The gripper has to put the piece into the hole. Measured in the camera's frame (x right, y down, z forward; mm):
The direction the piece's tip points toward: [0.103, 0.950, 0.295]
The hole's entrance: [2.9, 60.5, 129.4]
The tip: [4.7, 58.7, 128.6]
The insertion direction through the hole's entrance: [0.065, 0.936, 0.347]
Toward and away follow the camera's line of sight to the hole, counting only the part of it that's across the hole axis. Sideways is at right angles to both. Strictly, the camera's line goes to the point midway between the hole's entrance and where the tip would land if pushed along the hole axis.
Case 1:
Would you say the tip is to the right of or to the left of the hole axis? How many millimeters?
2 mm right

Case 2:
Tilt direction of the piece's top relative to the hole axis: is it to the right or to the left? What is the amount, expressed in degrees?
2 deg left

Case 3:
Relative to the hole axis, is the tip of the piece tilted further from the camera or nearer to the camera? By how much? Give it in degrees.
3 deg nearer
